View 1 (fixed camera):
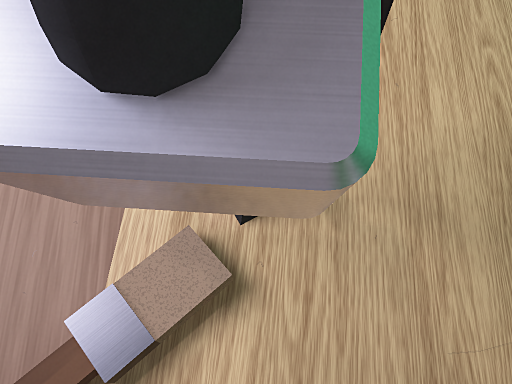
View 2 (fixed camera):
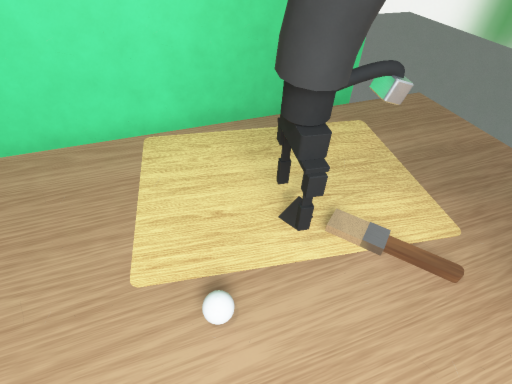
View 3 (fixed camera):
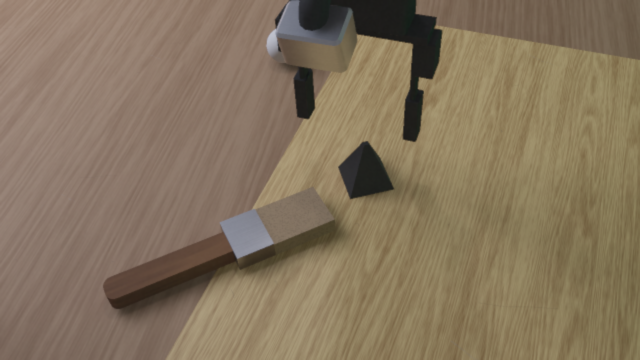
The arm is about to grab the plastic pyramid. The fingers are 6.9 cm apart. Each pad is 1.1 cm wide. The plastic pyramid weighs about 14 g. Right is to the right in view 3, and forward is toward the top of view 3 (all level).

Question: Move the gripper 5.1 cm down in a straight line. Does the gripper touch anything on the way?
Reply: Yes
